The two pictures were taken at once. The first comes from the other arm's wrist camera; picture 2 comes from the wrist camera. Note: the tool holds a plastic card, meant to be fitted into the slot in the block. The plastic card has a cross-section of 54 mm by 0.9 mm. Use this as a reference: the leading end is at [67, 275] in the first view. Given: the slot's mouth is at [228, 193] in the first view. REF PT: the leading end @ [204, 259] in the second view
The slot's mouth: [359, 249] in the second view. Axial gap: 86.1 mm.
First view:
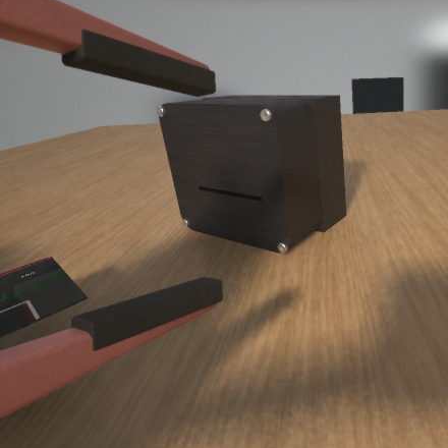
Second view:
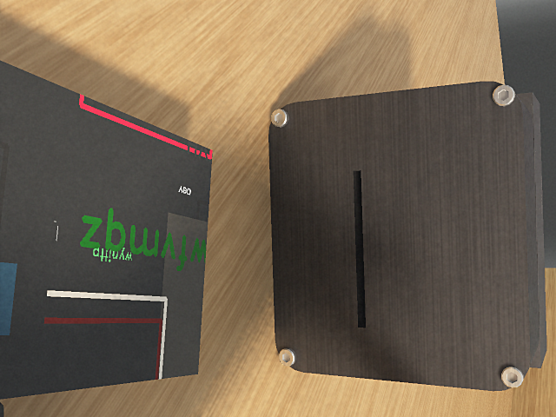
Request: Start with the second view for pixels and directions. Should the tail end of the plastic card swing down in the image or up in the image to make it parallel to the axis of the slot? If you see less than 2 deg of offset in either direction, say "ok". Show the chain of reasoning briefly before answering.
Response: Leading end at [204, 259]
50 mm back along its center line: [41, 234]
If it were straight, that would be at [43, 285]
The difference has a component of 50.3 px up in the image
At about 5.79 px/mm, that's 50.3 / 5.79 = 8.7 mm
Its tail end leans asin(8.7 / 50) = 10° that way, so its leading end points down in the image
So: down
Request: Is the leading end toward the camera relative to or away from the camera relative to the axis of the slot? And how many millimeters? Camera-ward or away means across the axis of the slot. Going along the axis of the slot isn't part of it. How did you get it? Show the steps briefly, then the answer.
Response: The second view: leading end at [204, 259], slot at [359, 249]
The first view: leading end at [67, 275], slot at [228, 193]
Let g be the gap along the axis, d the offset away from the second view's camera, and s the offset downward in the second view
s ≈ -5.5 mm
In the second view it looks 36.8 mm out along the axis: 0.34 g + 0.94 d + 0.03 s = 36.8
In the first view it looks 73.2 mm out along the axis: 0.8 g + 0.13 d - 0.58 s = 73.2
Solving: g = 86.2 mm, d = 8.2 mm
So: 8.2 mm away
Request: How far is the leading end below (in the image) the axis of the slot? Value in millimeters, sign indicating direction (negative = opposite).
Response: -5.5
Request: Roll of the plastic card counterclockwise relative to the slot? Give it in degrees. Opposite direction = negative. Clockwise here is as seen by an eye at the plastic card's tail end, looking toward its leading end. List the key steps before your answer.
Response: Across its leading end, its midline runs from [197, 367] to [211, 156]
Matched to the slot, that would run from [197, 367] to [211, 156]
So it's rolled about 0°
So: 0
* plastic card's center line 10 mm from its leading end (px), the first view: [37, 287]
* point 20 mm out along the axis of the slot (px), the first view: [201, 204]
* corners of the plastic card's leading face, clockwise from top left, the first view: [52, 257], [86, 295], [87, 297], [52, 258]
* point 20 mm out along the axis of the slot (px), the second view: [339, 253]
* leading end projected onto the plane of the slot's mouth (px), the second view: [335, 238]
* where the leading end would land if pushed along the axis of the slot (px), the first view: [226, 205]
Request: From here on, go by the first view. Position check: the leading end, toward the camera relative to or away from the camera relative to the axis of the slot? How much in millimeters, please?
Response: 7.3 mm away
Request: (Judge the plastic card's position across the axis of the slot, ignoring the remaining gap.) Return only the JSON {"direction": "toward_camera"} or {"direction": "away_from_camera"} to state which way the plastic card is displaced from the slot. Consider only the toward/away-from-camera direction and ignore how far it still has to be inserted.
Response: {"direction": "away_from_camera"}
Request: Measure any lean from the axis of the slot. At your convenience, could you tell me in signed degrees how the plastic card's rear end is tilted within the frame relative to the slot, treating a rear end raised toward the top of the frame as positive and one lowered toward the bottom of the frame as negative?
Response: +3°
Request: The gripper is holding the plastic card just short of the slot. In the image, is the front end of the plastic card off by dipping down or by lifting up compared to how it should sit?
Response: down
